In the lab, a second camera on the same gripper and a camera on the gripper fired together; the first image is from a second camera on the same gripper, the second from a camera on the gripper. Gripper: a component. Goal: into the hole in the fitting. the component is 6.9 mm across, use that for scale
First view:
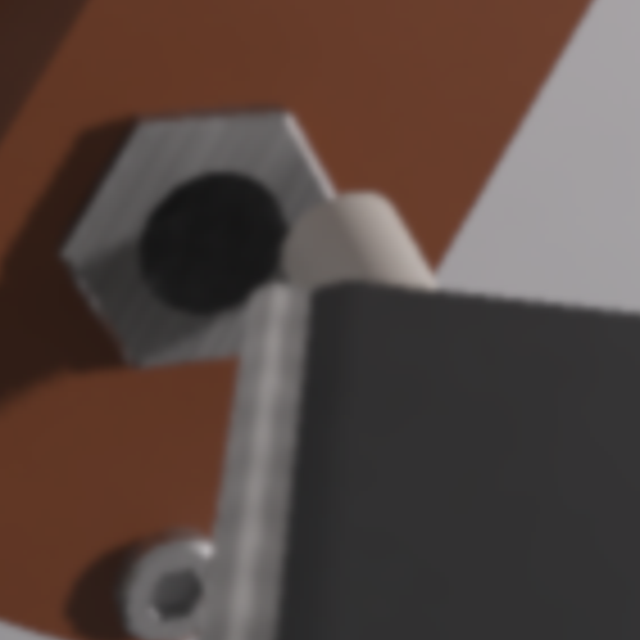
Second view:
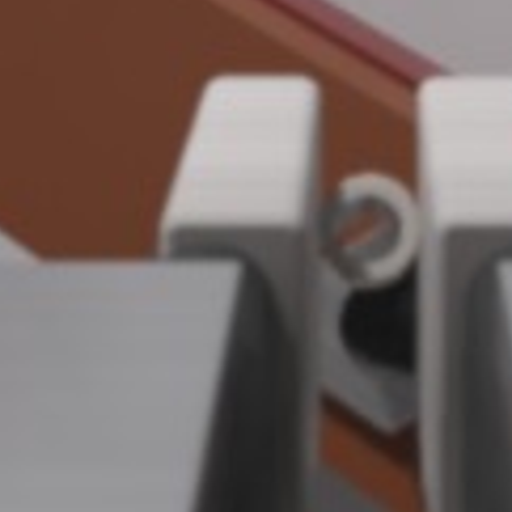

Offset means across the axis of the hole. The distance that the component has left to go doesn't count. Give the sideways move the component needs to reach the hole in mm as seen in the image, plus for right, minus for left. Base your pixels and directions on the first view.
-6.6 mm
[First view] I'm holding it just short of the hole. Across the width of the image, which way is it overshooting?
To the right.
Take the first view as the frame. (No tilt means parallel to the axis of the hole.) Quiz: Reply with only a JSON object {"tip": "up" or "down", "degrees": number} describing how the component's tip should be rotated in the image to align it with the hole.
{"tip": "down", "degrees": 20}
